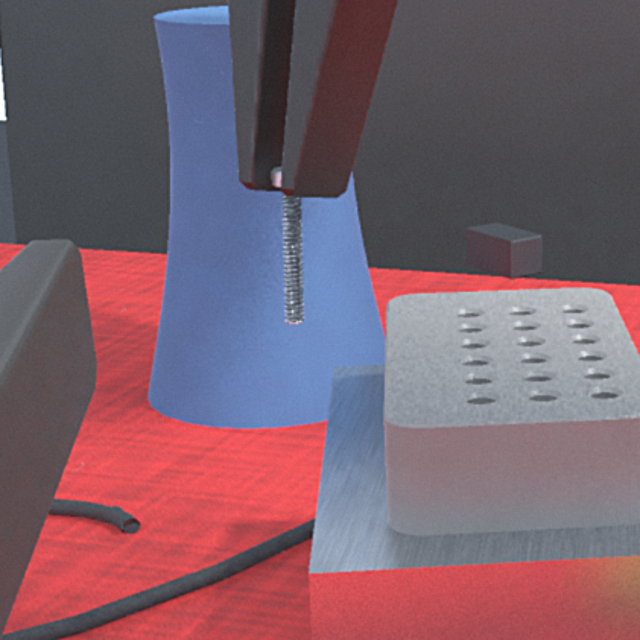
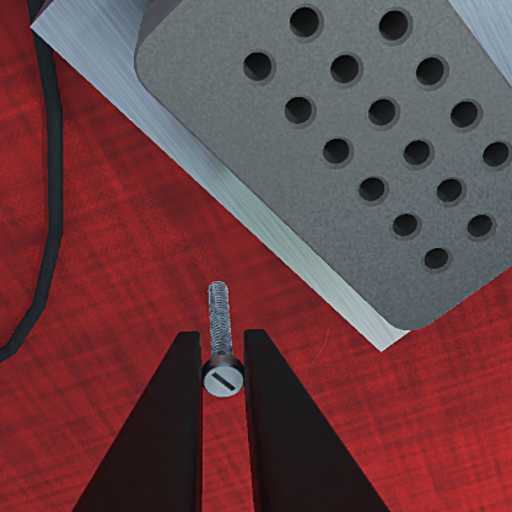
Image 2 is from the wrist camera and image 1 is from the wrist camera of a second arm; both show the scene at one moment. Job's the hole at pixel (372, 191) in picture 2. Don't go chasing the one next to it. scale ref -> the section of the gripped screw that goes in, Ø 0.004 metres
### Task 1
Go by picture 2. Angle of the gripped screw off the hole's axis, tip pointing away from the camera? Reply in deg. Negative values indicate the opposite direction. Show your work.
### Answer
If it were straight, the gripped screw would be seen about 33° from end-on
It's seen about 32° from end-on
Its rear end leans 33 - 32 = 1° nearer to the camera, so its tip points further from the camera
Answer: 1
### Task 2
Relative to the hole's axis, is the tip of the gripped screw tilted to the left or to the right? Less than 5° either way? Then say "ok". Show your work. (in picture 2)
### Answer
Tip at [217, 288]
30 mm back along its center line: [223, 378]
If it were straight, that would be at [220, 381]
The difference has a component of 3.5 px to the right
At about 5.67 px/mm, that's 3.5 / 5.67 = 0.6 mm
Its rear end leans asin(0.6 / 30) = 1° that way, so its tip points to the left
Answer: ok
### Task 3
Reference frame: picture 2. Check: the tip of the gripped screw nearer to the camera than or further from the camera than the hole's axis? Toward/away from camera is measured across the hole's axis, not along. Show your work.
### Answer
Picture 2: tip at [217, 288], hole at [372, 191]
Picture 1: tip at [294, 321], hole at [475, 360]
Let g be the gap along the axis, d the offset away from picture 2's camera, and s the offset to the right in picture 2
s ≈ -34.6 mm
In picture 2 it looks 6.6 mm out along the axis: 0.47 g + 0.86 d + 0.19 s = 6.6
In picture 1 it looks 8.8 mm out along the axis: 0.95 g - 0.26 d - 0.15 s = 8.8
Solving: g = 7.0 mm, d = 11.5 mm
Answer: further
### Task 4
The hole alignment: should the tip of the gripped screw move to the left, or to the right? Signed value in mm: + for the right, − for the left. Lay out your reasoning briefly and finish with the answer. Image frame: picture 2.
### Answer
Tip at [217, 288], hole at [372, 191]
Gap along the axis ≈ 6.9 mm
Pushed straight in, it lands at [217, 270]
Its miss has a component of 167.0 px to the left
Scale that way ≈ 4.83 px/mm
Offset = 167.0 / 4.83 = 34.6 mm
Answer: 34.6
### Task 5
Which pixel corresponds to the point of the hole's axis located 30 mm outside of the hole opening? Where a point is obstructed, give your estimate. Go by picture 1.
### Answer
[472, 212]
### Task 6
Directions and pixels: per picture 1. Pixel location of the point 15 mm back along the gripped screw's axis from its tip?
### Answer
[293, 248]
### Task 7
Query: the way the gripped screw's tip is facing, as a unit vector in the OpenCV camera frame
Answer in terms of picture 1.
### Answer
[-0.02, 0.97, 0.22]
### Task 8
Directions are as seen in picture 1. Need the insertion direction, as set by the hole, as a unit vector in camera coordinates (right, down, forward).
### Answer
[0.01, 0.97, 0.23]
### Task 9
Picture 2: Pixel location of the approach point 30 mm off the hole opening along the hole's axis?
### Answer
[401, 268]
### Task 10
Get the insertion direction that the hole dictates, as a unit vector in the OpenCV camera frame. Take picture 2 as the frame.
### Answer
[-0.08, -0.59, 0.81]
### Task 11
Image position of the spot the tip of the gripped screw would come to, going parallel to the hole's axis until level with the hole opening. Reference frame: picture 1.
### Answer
[296, 355]
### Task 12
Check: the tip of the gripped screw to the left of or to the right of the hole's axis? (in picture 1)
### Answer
left
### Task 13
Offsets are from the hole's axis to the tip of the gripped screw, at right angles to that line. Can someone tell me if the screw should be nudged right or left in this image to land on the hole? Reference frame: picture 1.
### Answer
It should be nudged right.
